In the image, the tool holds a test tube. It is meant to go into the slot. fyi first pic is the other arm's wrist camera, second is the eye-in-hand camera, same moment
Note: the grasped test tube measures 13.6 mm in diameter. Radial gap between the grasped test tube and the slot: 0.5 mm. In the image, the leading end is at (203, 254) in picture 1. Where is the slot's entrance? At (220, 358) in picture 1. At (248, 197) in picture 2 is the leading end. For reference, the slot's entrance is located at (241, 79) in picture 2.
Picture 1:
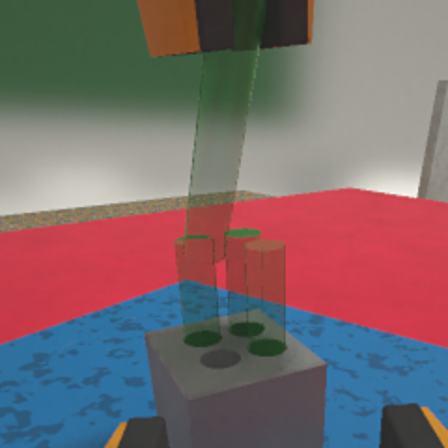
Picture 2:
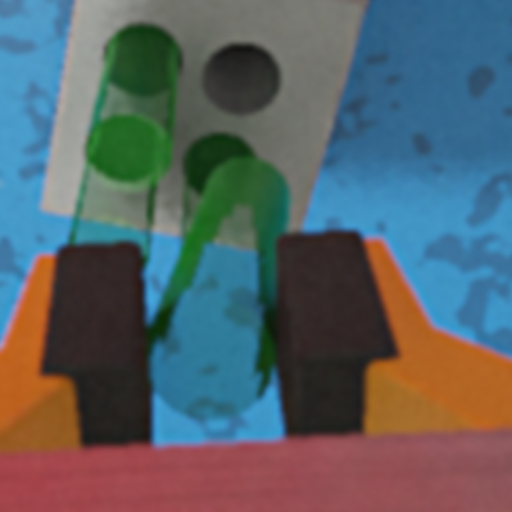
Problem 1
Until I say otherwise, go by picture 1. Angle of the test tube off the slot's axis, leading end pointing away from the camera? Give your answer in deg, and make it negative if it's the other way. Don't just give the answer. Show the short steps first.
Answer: If it were straight, the test tube would be seen about 74° from end-on
It's seen about 64° from end-on
Its tail end leans 74 - 64 = 10° nearer to the camera, so its leading end points further from the camera
Answer: 10
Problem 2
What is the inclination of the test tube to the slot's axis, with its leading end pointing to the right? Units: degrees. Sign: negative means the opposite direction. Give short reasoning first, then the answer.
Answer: Leading end at (203, 254)
50 mm back along its center line: (227, 80)
If it were straight, that would be at (188, 74)
The difference has a component of 37.7 px to the right
At about 3.74 px/mm, that's 37.7 / 3.74 = 10.1 mm
Its tail end leans asin(10.1 / 50) = 12° that way, so its leading end points to the left
Answer: -12
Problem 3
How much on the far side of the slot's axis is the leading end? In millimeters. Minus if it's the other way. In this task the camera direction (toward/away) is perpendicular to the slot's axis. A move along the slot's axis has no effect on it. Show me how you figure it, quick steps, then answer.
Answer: Picture 1: leading end at (203, 254), slot at (220, 358)
Picture 2: leading end at (248, 197), slot at (241, 79)
Let g be the gap along the axis, d the offset away from picture 1's camera, and s the offset to the right in picture 1
s ≈ -2.9 mm
In picture 1 it looks 34.0 mm out along the axis: 0.88 g + 0.47 d = 34.0
In picture 2 it looks 18.6 mm out along the axis: 0.39 g + 0.77 d - 0.51 s = 18.6
Solving: g = 36.7 mm, d = 3.7 mm
Answer: 3.7
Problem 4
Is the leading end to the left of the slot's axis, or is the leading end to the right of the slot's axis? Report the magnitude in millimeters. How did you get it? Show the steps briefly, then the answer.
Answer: Leading end at (203, 254), slot at (220, 358)
Gap along the axis ≈ 36.5 mm
Pushed straight in, it lands at (212, 354)
Its miss has a component of 8.0 px to the left
Scale that way ≈ 2.8 px/mm
Offset = 8.0 / 2.8 = 2.9 mm
Answer: Left, 2.9 mm
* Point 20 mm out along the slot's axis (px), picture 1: (216, 306)
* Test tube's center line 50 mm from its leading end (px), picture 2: (222, 298)
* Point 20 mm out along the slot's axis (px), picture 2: (243, 125)
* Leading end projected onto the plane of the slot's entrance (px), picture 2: (244, 102)
